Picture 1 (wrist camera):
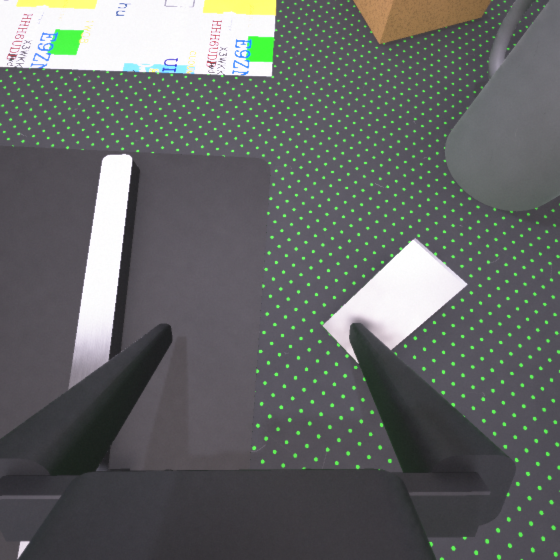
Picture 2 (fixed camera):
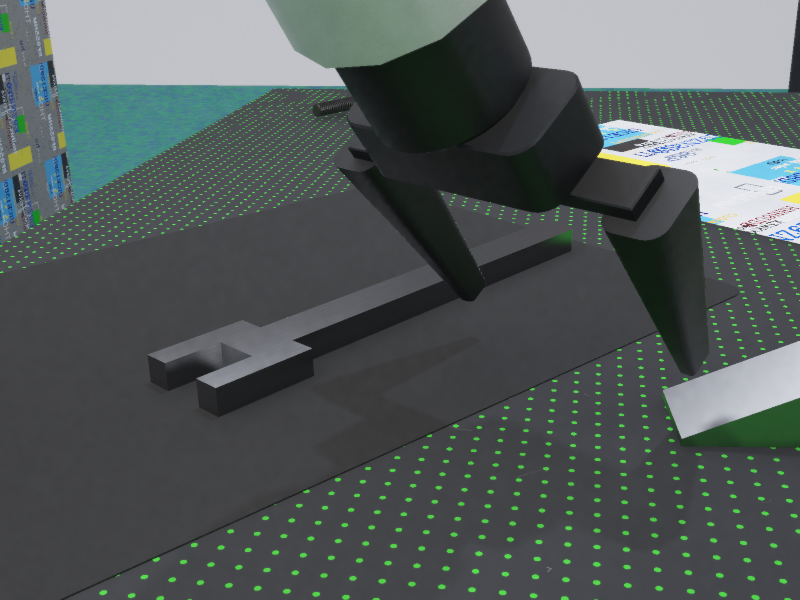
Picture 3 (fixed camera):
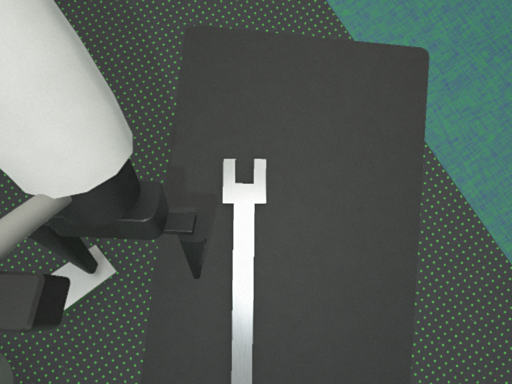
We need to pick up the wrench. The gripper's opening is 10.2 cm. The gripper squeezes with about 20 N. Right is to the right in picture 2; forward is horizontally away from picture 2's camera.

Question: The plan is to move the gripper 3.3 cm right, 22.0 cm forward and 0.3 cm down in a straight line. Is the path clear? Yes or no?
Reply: Yes
